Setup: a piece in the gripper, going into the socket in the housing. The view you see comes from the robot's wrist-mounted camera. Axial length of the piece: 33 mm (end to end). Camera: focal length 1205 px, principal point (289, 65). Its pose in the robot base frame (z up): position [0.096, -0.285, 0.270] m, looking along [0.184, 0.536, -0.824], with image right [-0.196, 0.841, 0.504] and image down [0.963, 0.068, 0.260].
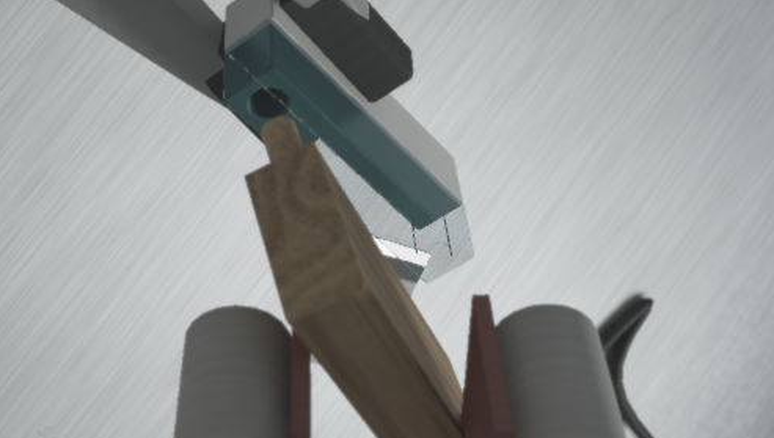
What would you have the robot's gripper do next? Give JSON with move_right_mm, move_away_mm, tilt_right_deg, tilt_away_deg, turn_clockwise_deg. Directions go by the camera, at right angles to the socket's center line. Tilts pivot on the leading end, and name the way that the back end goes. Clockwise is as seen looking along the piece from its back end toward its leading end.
{"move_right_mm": 3.3, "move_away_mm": 4.2, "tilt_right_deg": -11, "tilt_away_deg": -4, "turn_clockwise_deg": -15}
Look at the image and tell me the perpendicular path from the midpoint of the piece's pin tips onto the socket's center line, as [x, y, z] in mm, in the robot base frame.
[2.7, 4.6, 0.7]
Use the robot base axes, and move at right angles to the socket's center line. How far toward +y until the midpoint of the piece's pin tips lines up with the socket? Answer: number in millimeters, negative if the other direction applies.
4.6
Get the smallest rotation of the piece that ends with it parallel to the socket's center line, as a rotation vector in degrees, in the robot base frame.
[11, 2, -4]
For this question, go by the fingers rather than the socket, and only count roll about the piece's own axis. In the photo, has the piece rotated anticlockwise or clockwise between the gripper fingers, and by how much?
It has rotated 23° anticlockwise between the fingers.
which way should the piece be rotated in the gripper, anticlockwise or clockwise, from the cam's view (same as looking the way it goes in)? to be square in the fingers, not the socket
clockwise
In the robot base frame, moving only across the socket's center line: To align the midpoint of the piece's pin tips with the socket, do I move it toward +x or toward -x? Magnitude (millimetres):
2.7 mm +x
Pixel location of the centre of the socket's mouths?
(355, 184)
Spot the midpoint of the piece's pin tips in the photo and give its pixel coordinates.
(335, 216)
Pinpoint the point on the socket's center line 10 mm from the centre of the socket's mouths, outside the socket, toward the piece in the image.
(360, 232)
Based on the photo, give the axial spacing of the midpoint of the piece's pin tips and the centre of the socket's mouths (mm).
10.7
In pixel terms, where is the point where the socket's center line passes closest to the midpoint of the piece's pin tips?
(361, 236)
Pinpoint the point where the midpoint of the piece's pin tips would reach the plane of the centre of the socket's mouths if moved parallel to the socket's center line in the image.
(330, 164)
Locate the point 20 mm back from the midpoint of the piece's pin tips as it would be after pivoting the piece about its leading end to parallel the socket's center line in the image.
(344, 328)
